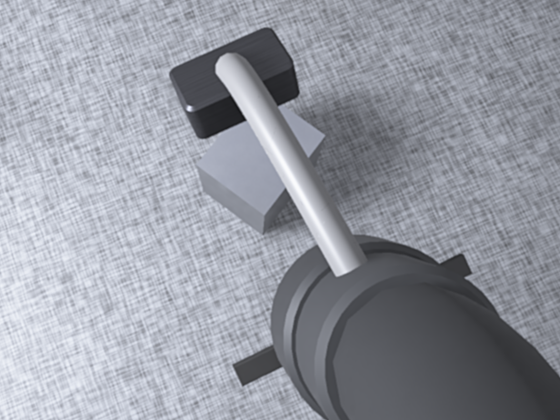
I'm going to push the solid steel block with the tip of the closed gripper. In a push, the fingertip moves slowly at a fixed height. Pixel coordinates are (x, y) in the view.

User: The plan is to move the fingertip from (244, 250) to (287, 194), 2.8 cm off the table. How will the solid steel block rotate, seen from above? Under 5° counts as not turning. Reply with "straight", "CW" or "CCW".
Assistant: CCW
